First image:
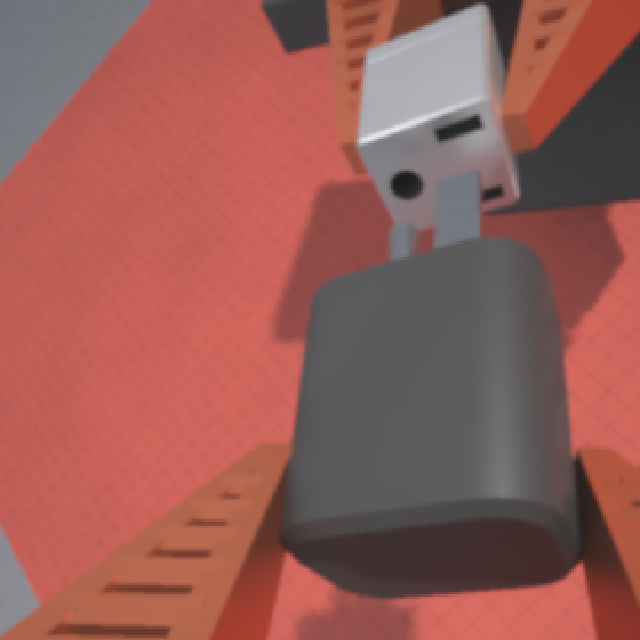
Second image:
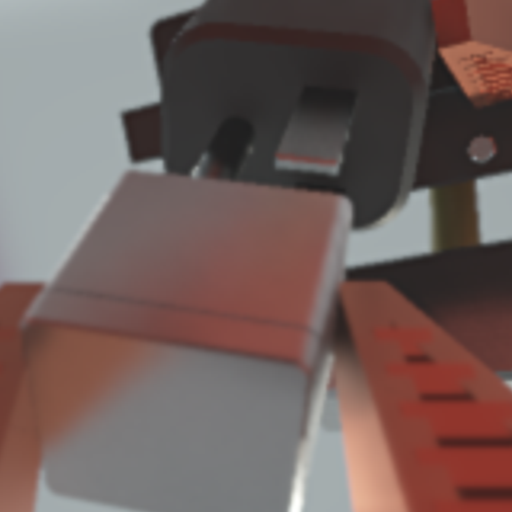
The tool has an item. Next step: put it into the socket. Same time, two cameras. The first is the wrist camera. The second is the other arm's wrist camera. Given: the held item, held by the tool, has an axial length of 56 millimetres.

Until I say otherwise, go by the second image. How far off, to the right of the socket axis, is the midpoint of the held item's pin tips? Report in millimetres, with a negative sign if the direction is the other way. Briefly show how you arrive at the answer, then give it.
Tip at [253, 214], socket at [231, 269]
Gap along the axis ≈ 10.7 mm
Pushed straight in, it lands at [231, 269]
Its miss has a component of 0.4 px to the right
Scale that way ≈ 10.25 px/mm
Offset = 0.4 / 10.25 = 0.0 mm
Final answer: 0.0

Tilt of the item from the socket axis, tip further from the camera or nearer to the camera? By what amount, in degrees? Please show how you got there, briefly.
Tip at [253, 214]
50 mm back along its center line: [320, 49]
If it were straight, that would be at [320, 47]
The difference has a component of 1.8 px further from the camera
At about 6.66 px/mm, that's 1.8 / 6.66 = 0.3 mm
Its back end leans asin(0.3 / 50) = 0° that way
Final answer: 0°

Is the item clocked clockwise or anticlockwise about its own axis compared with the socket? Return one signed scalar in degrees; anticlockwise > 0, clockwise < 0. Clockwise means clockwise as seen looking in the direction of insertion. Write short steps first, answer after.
Across its tip, its midline runs from [179, 204] to [330, 224]
Matched to the socket, that would run from [179, 204] to [330, 224]
So it's rolled about 0°
Final answer: 0

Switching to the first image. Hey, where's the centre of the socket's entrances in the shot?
[440, 174]

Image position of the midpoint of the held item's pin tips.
[439, 222]

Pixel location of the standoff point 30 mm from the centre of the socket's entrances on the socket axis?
[437, 319]

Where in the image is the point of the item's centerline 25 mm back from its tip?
[437, 351]

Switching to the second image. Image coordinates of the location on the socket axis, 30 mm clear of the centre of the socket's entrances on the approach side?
[284, 136]

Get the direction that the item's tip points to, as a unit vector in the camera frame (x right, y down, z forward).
[-0.25, 0.61, -0.75]

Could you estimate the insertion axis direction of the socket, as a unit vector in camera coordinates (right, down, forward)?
[-0.25, 0.61, -0.75]

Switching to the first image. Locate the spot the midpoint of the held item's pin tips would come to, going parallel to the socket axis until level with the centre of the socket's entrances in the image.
[440, 174]

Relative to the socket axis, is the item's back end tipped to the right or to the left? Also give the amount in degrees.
0°
